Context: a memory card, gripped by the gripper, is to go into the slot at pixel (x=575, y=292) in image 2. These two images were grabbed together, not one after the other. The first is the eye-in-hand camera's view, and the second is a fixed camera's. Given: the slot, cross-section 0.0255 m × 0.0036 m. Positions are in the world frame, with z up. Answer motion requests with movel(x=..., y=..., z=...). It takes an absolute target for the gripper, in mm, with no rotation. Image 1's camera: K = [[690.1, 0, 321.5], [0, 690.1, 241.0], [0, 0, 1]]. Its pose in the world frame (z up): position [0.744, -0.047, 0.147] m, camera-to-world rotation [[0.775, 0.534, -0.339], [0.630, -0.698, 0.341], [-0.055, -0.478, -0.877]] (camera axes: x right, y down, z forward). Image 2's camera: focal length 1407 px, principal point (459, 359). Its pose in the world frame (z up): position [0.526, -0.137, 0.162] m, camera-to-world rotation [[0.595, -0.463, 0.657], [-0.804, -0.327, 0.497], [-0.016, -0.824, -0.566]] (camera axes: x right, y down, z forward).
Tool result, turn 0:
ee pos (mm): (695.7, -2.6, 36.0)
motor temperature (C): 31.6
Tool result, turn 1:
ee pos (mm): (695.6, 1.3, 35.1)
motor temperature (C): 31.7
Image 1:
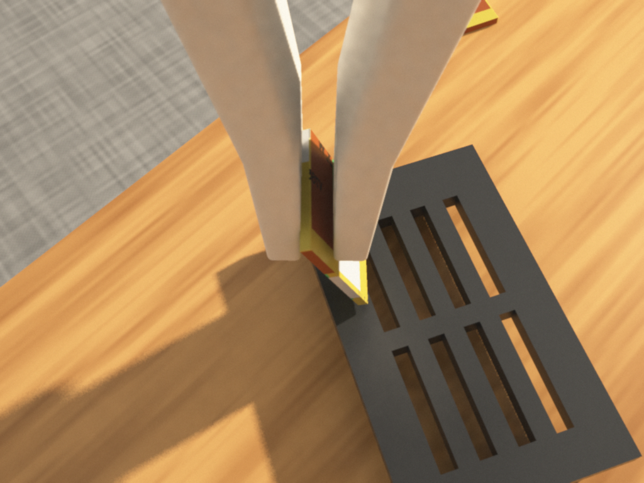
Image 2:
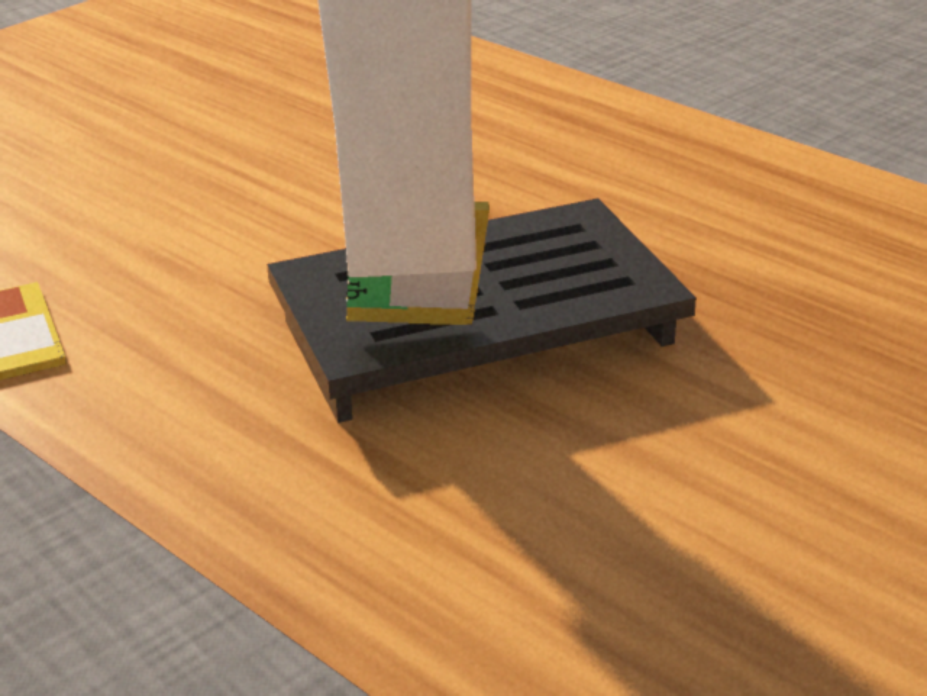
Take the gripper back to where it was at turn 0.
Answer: movel(x=695.7, y=-2.6, z=36.0)
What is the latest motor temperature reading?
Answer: 31.7 C
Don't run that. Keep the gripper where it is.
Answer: movel(x=695.6, y=1.3, z=35.1)
